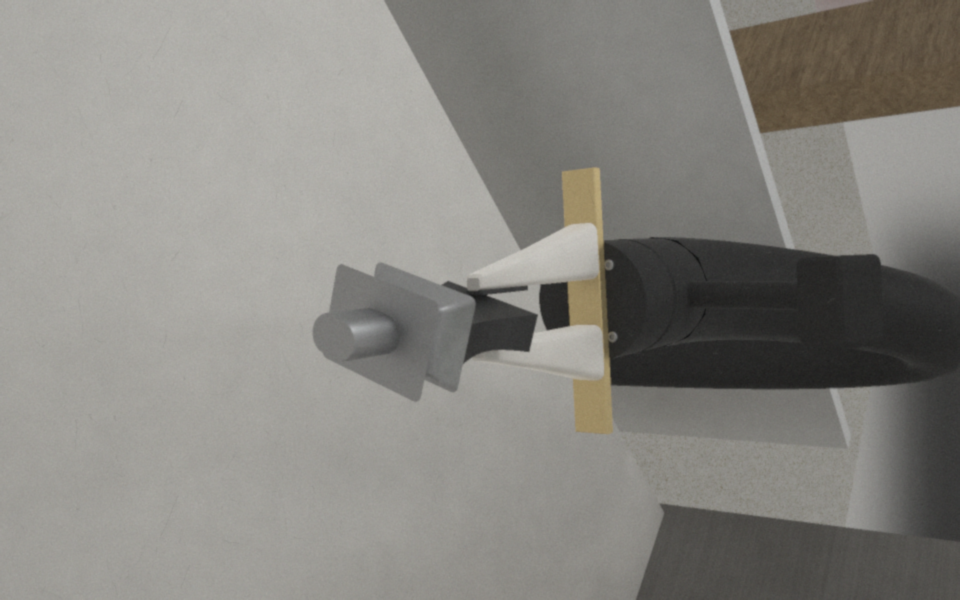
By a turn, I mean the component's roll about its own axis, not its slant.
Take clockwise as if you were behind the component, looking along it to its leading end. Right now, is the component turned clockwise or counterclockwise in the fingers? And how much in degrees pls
counterclockwise, 18.6°
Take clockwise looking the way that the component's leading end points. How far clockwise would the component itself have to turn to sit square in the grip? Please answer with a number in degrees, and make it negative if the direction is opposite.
18.6
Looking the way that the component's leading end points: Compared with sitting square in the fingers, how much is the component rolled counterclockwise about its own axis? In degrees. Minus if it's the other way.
18.6
